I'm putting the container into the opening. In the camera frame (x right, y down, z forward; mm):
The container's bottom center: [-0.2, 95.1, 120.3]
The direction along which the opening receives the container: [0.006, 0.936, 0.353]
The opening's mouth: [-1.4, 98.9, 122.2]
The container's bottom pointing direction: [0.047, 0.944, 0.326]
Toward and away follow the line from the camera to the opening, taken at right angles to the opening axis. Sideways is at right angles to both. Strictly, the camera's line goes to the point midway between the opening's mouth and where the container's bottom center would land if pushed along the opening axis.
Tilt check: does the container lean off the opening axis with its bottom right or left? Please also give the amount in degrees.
2° right
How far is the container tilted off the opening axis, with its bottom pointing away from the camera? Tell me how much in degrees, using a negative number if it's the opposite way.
-2
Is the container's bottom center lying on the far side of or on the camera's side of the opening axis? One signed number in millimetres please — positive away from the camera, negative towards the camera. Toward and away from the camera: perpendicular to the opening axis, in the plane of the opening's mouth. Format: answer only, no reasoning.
-0.4
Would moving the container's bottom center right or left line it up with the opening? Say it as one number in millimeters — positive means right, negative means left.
-1.2
